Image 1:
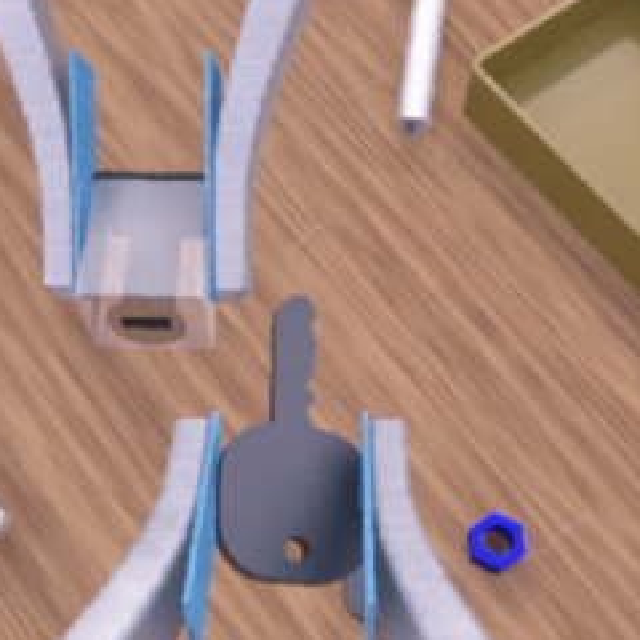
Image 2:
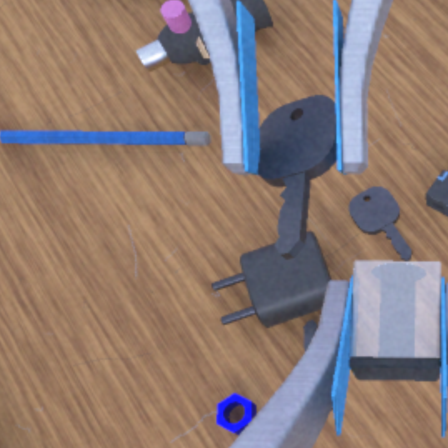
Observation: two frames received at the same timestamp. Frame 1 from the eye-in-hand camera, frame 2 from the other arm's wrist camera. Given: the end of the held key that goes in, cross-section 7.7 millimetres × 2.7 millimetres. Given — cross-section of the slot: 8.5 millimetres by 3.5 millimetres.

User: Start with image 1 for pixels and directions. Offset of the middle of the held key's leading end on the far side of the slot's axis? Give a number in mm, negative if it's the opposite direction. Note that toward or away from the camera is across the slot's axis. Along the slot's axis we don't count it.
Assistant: -13
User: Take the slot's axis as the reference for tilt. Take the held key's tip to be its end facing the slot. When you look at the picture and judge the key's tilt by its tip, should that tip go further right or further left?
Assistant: The tip should go further right.
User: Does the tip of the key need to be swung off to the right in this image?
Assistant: Yes.
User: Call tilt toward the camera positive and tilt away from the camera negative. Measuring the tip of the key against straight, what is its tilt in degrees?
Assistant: +7.3°
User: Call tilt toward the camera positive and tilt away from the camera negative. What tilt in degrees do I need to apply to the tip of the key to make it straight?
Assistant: -7.3°
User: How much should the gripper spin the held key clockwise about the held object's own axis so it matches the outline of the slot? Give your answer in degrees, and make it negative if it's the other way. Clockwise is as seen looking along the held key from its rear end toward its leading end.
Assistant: -21.6
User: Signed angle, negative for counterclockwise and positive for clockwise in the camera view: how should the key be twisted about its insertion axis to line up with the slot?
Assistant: -21.6°
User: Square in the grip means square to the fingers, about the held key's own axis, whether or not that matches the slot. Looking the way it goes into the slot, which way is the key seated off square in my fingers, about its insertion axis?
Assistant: Clockwise
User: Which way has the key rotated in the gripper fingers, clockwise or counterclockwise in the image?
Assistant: Clockwise
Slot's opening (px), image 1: x=146, y=322
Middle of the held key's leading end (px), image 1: x=297, y=298
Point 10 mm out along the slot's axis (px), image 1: x=140, y=374
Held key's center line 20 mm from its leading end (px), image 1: x=295, y=415
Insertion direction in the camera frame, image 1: [0.02, -0.93, 0.38]
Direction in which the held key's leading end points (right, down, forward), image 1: [0.00, -0.97, 0.25]
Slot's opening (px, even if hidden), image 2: x=398, y=273
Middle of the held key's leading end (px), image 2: x=287, y=256
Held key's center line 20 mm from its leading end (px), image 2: x=294, y=186
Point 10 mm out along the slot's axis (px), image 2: x=399, y=236
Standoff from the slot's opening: 1 mm
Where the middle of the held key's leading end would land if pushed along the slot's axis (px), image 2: x=287, y=258
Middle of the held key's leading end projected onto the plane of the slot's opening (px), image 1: x=297, y=295
